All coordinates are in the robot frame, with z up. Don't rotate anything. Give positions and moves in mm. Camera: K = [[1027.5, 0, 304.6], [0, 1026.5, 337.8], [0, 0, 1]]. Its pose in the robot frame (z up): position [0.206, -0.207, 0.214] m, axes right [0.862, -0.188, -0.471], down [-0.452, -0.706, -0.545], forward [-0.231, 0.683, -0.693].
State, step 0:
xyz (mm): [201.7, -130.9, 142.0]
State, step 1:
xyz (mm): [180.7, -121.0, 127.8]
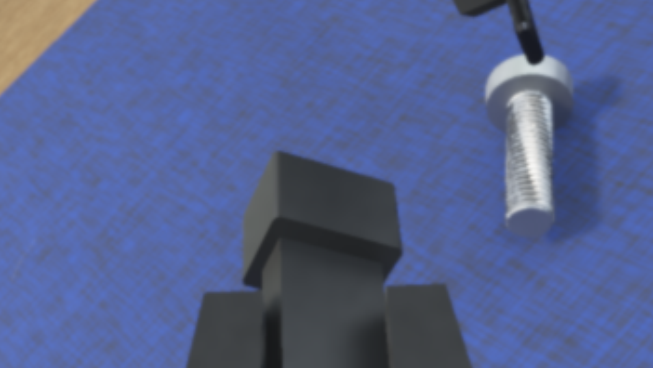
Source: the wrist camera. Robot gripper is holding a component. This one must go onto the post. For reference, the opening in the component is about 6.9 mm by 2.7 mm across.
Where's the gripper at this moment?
[180.7, -121.0, 127.8]
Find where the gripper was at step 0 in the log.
[201.7, -130.9, 142.0]
